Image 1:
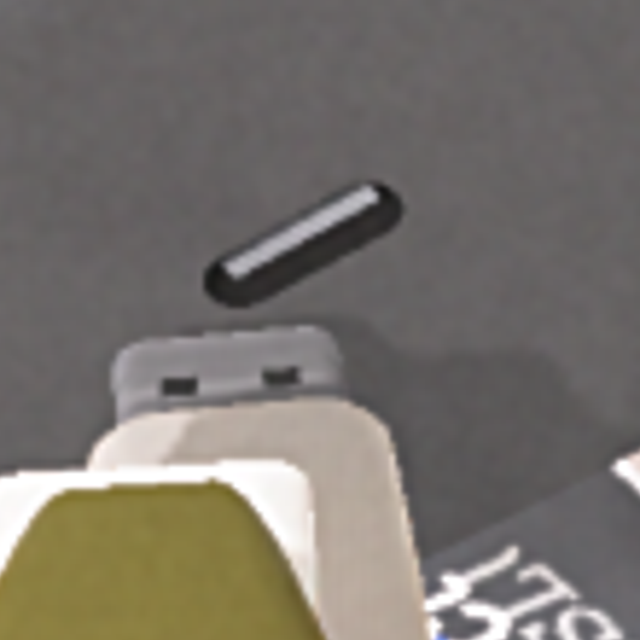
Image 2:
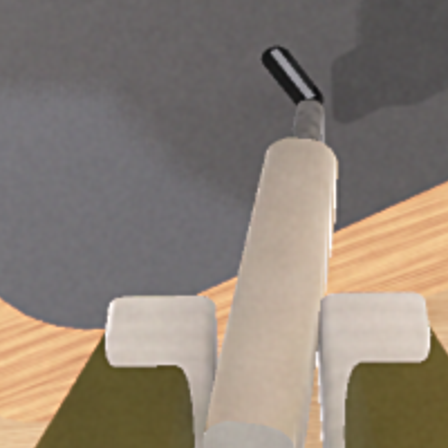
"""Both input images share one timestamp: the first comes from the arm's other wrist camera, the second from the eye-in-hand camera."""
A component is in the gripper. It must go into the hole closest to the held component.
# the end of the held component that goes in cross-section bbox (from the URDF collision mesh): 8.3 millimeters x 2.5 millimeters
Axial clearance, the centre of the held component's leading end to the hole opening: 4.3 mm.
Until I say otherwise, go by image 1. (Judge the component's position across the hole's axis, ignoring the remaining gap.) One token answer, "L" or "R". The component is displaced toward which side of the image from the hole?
L
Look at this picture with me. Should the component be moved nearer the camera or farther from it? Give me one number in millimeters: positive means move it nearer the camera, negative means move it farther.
+1.5 mm
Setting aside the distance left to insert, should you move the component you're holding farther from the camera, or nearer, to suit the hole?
Nearer
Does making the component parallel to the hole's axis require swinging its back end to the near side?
no
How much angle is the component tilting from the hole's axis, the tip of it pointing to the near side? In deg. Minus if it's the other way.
-9
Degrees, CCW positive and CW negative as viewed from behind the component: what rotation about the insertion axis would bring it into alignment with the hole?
32°
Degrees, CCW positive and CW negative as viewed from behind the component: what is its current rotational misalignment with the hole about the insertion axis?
-32°
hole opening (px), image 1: (302, 246)
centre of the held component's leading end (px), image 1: (225, 358)
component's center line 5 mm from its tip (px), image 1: (236, 439)
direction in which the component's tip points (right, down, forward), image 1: [-0.06, -0.45, 0.89]
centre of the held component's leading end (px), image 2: (310, 134)
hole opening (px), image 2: (293, 79)
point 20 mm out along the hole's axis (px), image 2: (300, 234)
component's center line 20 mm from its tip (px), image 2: (281, 293)
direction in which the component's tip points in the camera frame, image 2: [0.14, -0.53, 0.83]
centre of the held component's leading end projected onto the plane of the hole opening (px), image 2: (308, 105)
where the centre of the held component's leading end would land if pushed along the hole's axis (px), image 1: (222, 280)
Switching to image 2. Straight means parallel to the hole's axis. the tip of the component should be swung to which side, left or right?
left
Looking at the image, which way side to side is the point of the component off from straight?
Right
